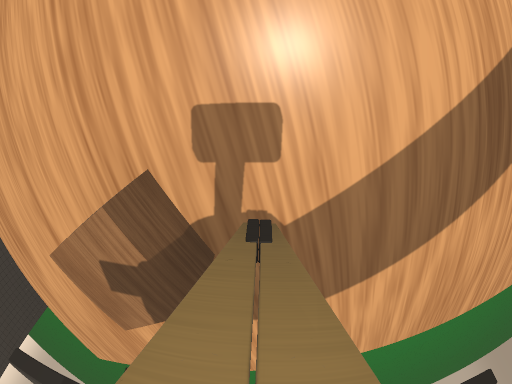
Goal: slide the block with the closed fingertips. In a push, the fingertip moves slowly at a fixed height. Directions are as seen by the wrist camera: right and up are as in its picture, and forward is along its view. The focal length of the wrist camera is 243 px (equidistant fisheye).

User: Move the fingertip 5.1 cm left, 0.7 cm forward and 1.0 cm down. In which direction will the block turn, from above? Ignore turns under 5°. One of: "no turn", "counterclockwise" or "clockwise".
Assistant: no turn

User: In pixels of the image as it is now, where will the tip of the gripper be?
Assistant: (165, 244)

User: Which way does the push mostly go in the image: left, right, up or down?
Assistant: left

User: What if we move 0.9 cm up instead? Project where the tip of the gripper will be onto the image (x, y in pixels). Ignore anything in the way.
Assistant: (259, 211)

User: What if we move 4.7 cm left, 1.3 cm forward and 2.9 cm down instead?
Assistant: (178, 273)

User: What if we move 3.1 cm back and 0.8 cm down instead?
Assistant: (260, 262)
